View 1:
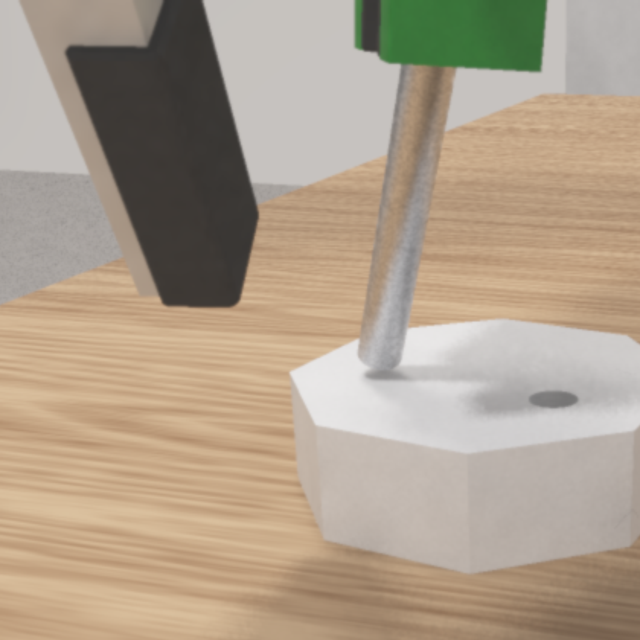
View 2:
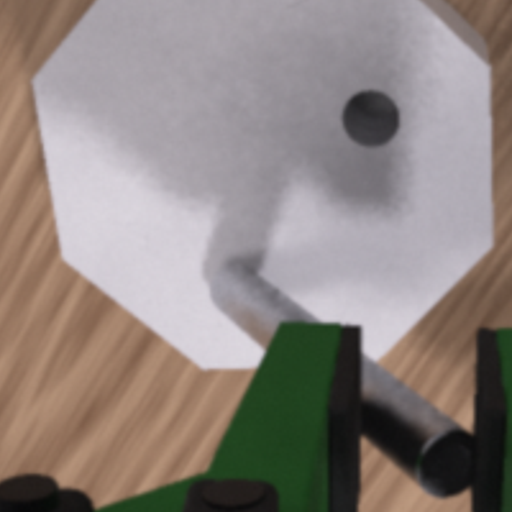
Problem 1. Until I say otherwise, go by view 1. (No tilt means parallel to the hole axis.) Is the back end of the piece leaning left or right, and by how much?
Right, 11°
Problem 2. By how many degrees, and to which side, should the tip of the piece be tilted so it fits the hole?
11° to the right
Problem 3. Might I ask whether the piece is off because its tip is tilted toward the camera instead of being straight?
No
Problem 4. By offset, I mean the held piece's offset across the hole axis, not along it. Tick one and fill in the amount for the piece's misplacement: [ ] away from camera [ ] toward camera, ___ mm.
Away from camera, 13.9 mm
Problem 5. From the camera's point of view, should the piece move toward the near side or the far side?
Toward the near side.
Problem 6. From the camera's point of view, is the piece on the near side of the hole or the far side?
The far side.
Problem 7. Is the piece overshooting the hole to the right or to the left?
left
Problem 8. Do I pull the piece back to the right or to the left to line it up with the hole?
right
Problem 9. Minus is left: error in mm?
-29.0 mm
